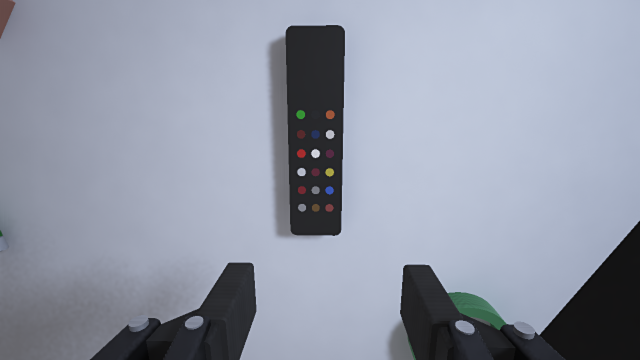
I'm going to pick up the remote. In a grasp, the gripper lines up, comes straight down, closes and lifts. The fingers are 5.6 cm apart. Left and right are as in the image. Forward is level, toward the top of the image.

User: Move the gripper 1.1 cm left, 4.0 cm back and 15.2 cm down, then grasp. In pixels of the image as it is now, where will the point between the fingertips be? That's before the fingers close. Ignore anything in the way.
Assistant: [315, 228]

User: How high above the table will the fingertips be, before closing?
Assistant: 1.3 cm

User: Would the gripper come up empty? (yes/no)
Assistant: no

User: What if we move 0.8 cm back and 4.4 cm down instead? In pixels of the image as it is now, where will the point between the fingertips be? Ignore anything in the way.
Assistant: [328, 252]
